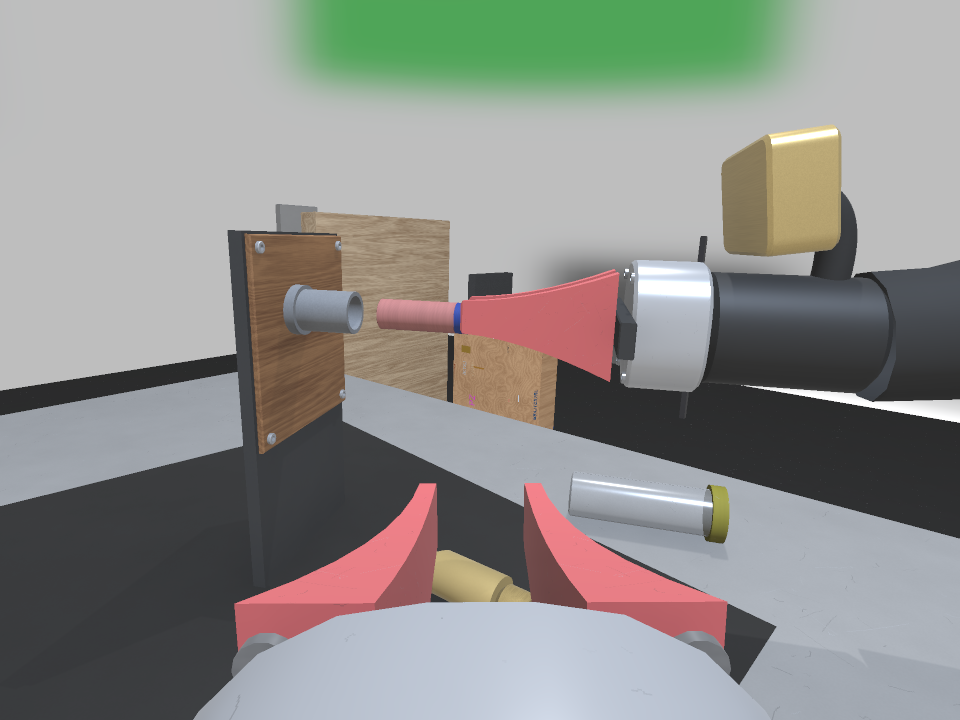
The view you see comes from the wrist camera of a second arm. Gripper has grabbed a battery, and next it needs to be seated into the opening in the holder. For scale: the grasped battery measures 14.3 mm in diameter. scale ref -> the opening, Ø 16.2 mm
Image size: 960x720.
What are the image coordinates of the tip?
(381, 313)
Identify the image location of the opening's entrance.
(355, 312)
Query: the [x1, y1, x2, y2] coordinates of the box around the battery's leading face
[375, 298, 386, 328]
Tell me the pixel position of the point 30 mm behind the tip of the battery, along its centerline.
(442, 317)
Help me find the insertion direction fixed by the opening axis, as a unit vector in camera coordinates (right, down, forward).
[-0.98, -0.07, 0.18]
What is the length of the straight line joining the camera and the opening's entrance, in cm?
26.4 cm
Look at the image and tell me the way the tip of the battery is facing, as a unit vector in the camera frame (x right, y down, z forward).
[-0.98, -0.07, 0.18]
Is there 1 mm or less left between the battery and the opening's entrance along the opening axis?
no
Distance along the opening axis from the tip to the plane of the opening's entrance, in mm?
13 mm
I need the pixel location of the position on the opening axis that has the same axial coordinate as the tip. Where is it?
(381, 314)
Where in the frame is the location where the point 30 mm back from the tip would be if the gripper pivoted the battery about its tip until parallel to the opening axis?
(442, 317)
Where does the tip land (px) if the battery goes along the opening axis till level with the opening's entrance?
(355, 312)
